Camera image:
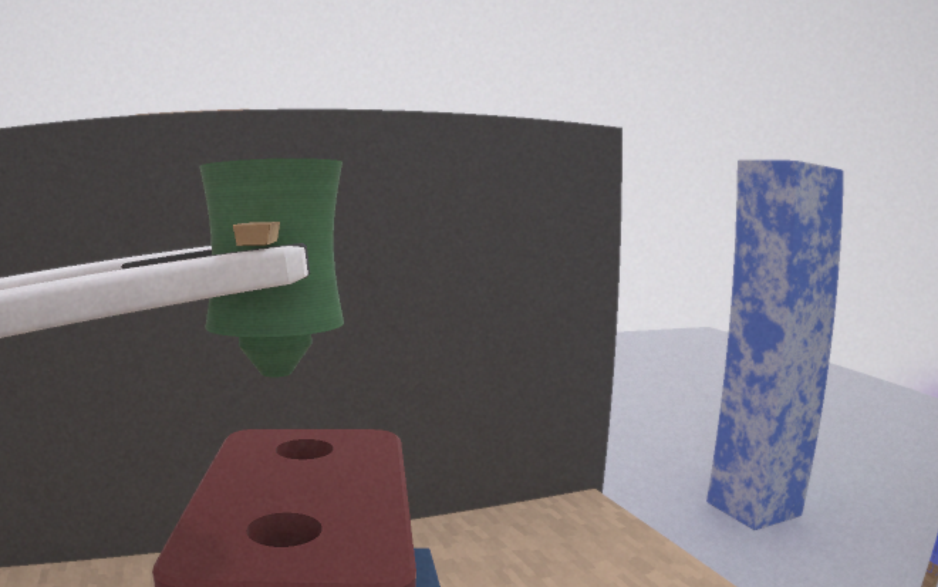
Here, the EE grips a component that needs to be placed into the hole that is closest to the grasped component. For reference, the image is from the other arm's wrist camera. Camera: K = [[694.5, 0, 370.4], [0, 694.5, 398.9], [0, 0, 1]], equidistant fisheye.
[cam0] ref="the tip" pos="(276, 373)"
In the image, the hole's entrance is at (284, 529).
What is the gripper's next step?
It's lined up and straight, so push it straight in.
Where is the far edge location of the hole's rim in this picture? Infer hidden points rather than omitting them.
(283, 512)
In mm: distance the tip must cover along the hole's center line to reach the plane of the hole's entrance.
26.8 mm
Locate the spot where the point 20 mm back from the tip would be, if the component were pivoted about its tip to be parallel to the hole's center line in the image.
(272, 243)
